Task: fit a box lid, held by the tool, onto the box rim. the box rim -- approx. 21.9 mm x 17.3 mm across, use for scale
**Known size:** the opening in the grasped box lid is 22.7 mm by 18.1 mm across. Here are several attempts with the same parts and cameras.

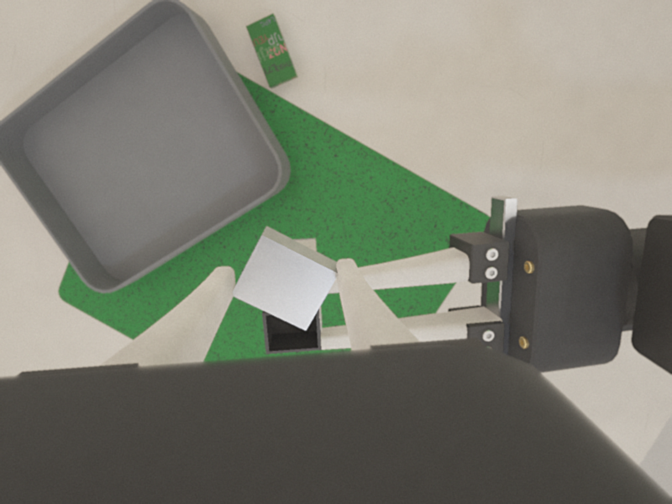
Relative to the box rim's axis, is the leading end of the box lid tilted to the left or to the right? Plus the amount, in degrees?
right, 1°
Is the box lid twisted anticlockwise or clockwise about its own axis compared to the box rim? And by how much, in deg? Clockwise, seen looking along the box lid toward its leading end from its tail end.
clockwise, 32°

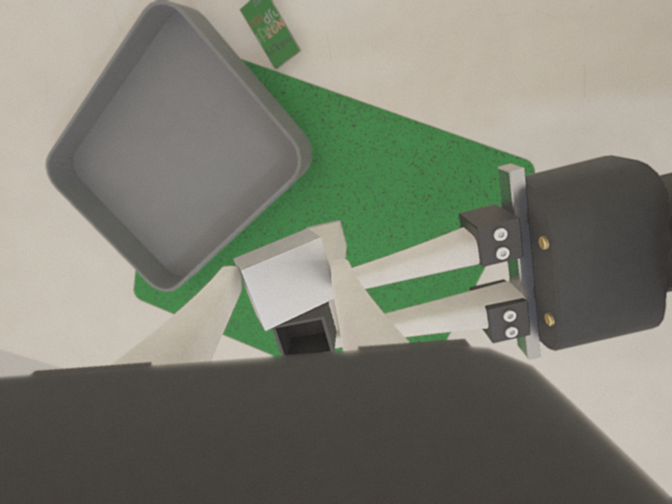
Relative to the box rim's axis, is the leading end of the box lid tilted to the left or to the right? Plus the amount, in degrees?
left, 24°
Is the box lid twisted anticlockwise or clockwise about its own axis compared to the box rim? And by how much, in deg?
anticlockwise, 2°

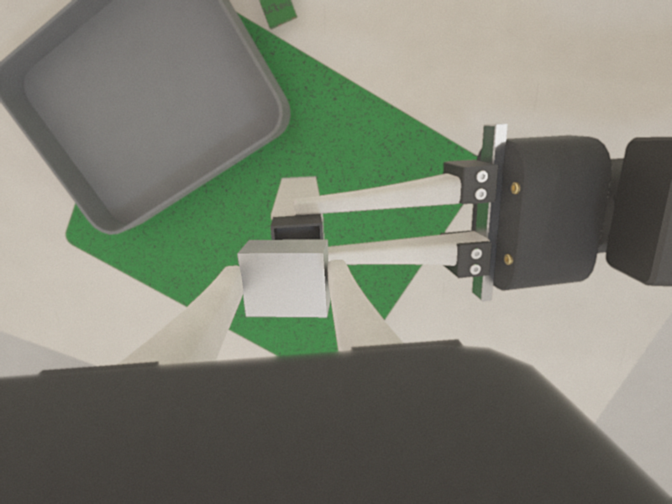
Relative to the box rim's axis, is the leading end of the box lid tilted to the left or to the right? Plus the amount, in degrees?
right, 9°
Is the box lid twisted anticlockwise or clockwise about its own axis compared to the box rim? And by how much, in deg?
0°

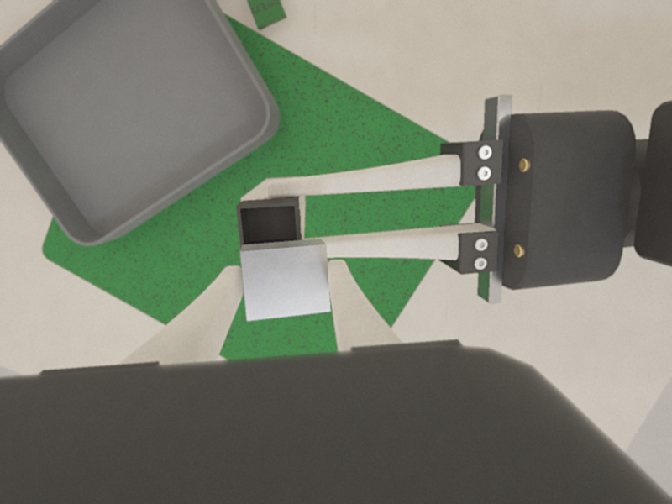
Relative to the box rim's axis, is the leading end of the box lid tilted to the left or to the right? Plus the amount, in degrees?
left, 7°
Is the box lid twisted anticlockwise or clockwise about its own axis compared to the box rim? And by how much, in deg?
0°

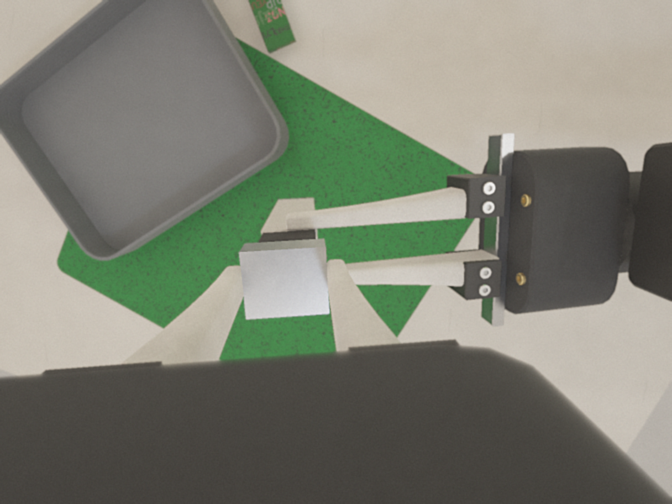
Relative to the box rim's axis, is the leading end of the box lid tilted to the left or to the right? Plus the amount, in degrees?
0°
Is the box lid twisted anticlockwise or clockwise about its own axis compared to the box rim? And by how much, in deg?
0°

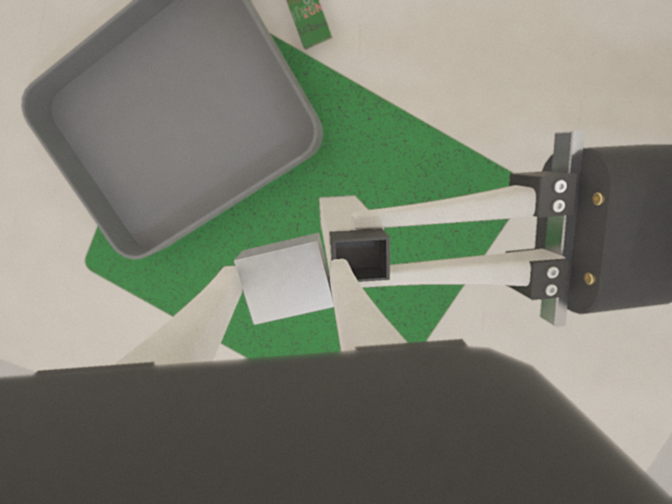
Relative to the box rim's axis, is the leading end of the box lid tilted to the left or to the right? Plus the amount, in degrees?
right, 4°
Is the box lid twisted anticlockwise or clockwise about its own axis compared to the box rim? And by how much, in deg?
anticlockwise, 11°

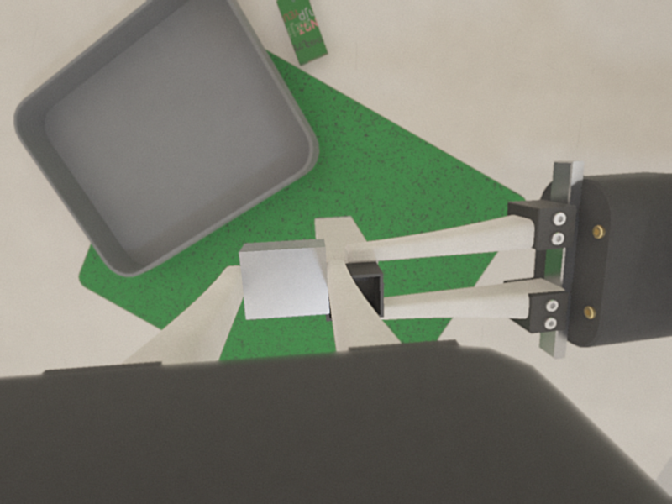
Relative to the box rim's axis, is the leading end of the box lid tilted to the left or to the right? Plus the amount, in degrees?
0°
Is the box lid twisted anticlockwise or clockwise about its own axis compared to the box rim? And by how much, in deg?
0°

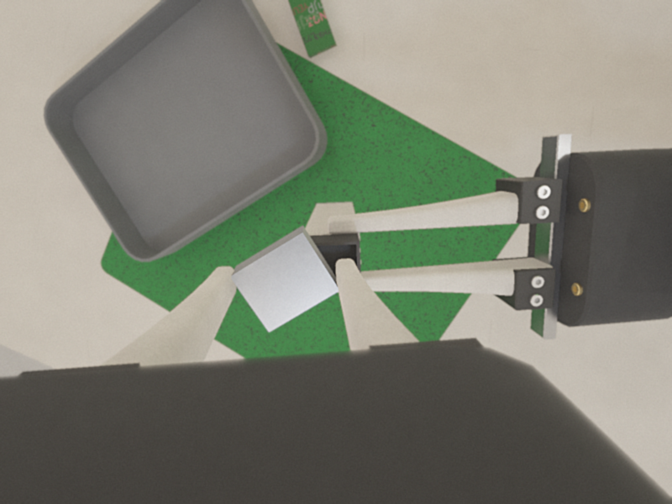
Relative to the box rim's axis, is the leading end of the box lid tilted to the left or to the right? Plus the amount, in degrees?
left, 4°
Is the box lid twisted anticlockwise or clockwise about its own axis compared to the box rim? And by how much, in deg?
anticlockwise, 28°
